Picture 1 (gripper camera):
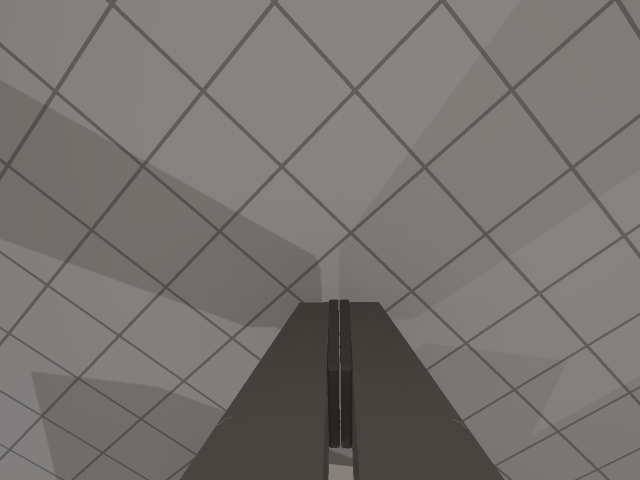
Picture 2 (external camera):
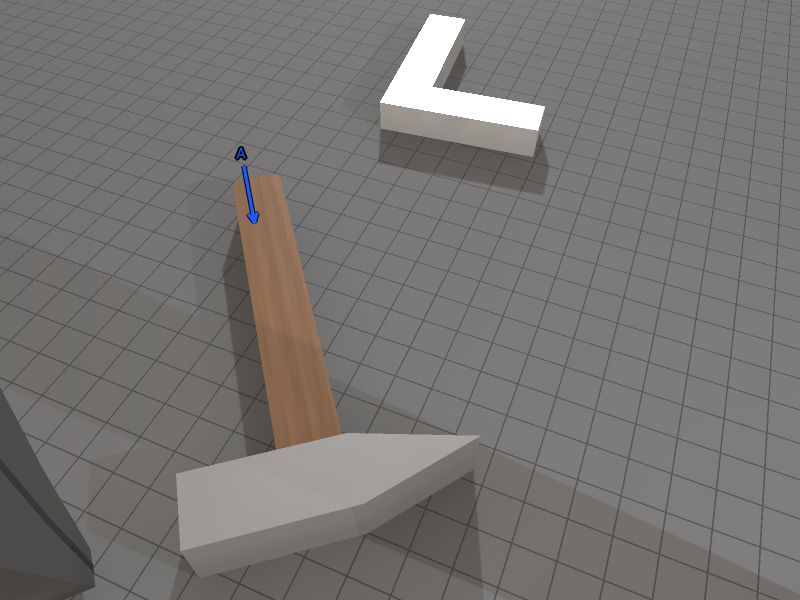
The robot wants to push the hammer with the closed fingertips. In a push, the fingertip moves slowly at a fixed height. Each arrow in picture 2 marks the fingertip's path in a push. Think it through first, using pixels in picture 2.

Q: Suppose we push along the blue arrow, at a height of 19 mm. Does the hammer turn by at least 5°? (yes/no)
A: Center of mass: [306, 474]
Path: [244, 166] to [254, 222]
Looking along the push, its line passes 2 mm right of the center of mass.
That leaves almost no lever to turn it.
Answer: no
